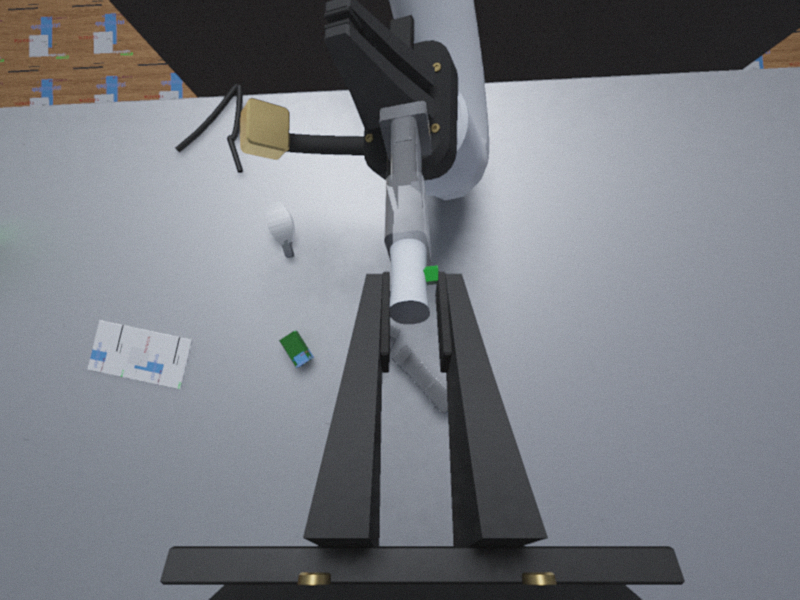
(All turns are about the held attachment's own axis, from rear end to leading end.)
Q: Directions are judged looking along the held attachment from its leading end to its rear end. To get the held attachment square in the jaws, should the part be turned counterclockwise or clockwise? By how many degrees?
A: Counterclockwise, 11°
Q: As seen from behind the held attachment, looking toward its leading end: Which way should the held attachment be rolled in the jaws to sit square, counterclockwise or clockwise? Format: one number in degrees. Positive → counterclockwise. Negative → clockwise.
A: -11
